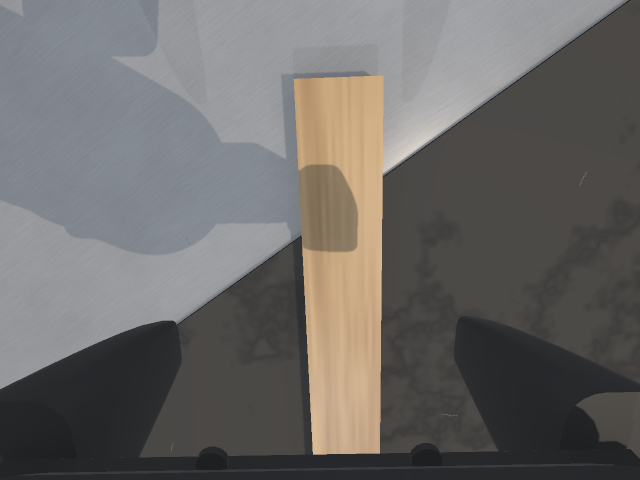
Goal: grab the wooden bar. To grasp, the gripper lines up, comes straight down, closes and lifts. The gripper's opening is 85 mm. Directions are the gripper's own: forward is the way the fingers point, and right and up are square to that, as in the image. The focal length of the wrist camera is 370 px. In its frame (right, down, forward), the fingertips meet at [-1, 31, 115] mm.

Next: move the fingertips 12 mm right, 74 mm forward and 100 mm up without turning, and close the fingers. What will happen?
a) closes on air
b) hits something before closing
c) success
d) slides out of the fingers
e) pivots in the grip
a

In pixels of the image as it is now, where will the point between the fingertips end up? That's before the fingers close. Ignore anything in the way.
[341, 42]

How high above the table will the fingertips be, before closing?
9 mm

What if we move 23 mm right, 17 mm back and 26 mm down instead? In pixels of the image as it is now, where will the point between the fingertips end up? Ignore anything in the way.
[399, 452]

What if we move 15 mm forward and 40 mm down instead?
[318, 414]
